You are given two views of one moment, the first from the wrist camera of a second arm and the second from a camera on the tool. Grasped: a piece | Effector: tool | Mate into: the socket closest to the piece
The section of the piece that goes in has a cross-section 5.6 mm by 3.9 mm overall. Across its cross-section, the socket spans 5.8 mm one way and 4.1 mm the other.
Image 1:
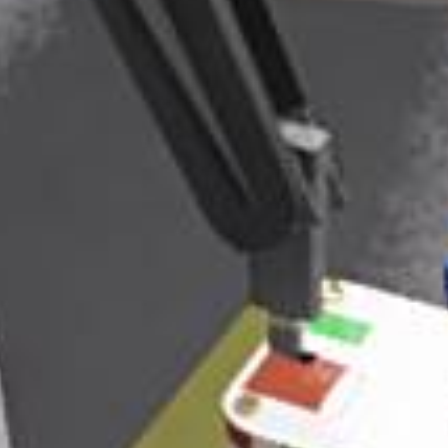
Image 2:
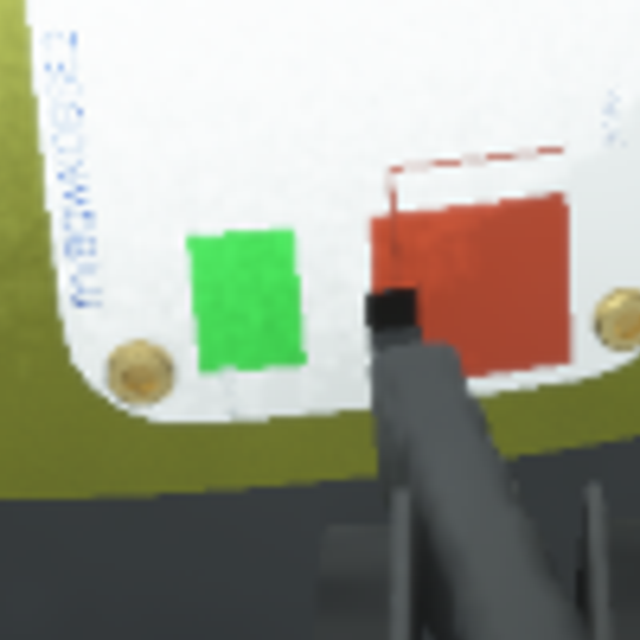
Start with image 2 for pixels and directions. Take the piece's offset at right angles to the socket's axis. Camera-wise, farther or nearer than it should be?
Farther
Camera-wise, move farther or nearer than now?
Nearer
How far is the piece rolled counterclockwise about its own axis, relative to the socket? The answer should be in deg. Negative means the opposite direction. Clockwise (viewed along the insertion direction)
1
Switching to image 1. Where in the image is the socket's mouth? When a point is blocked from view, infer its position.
(301,355)
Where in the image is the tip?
(286,349)
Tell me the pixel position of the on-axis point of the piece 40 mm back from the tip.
(288,175)
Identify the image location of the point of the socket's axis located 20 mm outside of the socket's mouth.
(303,272)
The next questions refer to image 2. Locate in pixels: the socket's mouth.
(393,321)
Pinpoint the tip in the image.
(394,357)
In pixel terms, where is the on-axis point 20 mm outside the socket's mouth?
(441,447)
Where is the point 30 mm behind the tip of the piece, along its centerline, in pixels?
(474,566)
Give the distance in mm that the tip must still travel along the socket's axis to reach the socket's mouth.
0.2 mm
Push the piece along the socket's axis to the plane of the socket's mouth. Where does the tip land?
(394,357)
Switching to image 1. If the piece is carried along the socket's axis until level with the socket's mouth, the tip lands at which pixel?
(286,350)
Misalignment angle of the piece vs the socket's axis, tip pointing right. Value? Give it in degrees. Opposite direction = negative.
0
